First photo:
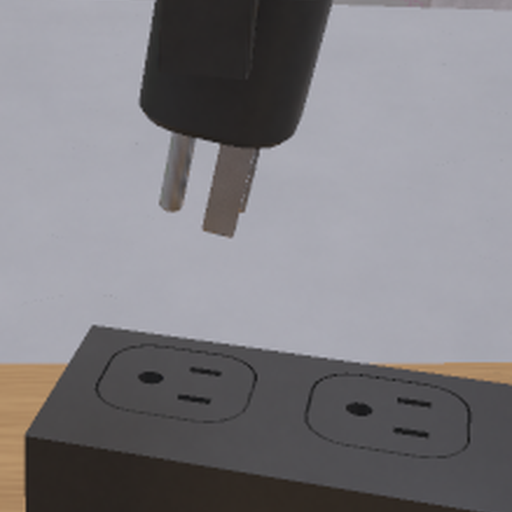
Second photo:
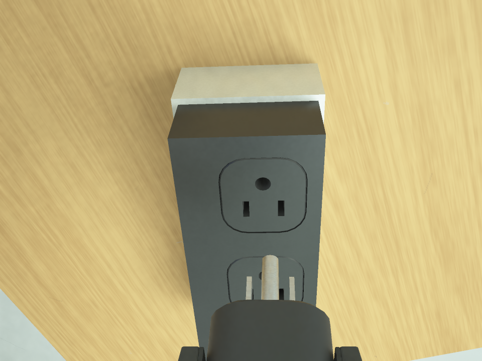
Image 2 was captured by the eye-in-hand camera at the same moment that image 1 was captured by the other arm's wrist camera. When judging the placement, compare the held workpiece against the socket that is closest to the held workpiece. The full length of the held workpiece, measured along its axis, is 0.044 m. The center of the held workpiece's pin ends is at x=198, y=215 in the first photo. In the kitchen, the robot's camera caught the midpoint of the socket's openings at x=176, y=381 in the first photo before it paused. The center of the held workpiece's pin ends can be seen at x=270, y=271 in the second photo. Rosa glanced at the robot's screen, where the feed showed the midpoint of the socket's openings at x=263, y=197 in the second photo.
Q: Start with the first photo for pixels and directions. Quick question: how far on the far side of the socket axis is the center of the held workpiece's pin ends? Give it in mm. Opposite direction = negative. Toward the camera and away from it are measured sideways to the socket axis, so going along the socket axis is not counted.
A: +2

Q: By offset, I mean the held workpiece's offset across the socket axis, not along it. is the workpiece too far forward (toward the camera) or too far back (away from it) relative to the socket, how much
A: too far back, 2 mm

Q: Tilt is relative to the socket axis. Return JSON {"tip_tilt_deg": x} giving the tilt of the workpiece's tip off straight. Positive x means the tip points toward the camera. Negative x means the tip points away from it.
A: {"tip_tilt_deg": -2}

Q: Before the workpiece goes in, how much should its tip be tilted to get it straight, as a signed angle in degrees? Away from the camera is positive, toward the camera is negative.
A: -2°

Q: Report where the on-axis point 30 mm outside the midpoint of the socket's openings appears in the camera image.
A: x=189, y=246

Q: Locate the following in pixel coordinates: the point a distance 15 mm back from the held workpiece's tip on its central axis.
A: x=215, y=136

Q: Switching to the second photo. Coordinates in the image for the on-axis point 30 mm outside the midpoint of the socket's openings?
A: x=263, y=255

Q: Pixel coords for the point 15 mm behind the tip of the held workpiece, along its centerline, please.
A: x=270, y=315

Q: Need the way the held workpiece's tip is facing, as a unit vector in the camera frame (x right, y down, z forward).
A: [0.05, -0.67, 0.75]

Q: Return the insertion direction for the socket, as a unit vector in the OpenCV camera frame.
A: [0.03, -0.57, 0.82]

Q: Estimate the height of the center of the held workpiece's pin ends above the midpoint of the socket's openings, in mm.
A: 36

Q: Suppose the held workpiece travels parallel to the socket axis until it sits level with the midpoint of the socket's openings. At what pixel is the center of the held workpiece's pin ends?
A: x=268, y=199

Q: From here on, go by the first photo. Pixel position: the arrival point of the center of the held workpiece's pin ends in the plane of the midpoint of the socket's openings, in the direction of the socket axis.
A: x=183, y=378

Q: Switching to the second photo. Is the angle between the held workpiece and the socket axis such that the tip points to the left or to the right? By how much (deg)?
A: 1 degree right
